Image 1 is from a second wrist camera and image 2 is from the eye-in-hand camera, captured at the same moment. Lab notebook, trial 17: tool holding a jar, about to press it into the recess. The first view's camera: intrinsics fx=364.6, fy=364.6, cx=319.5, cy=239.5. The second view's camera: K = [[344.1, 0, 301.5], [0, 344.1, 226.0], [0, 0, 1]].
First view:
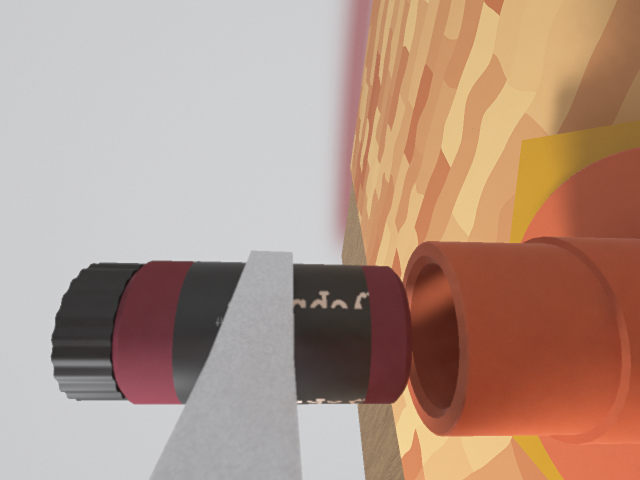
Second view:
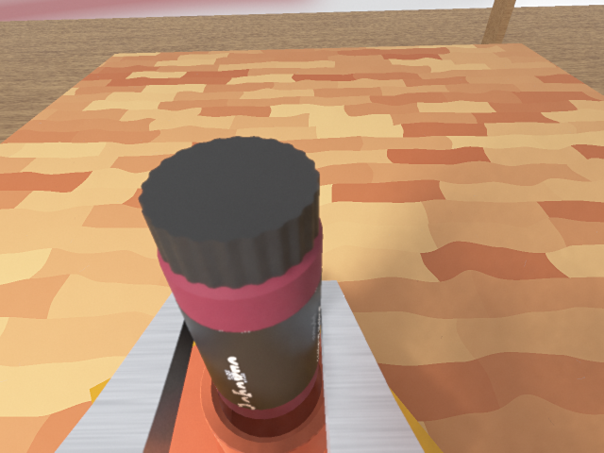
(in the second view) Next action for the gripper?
It's lined up and straight, so push it straight in.
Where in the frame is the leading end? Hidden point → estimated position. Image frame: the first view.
(393, 331)
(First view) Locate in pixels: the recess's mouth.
(424, 332)
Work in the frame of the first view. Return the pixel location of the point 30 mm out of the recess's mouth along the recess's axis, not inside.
(315, 331)
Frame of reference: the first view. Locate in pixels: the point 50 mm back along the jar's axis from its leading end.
(206, 329)
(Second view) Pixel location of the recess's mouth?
(269, 376)
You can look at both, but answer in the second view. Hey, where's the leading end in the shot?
(266, 365)
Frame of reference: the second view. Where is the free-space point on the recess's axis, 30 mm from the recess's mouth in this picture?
(260, 333)
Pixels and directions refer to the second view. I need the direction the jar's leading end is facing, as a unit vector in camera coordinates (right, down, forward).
[0.02, 0.73, 0.68]
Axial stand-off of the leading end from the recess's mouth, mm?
8.6 mm
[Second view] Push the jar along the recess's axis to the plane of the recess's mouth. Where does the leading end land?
(269, 375)
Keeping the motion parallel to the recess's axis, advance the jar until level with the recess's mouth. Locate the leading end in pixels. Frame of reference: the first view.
(424, 332)
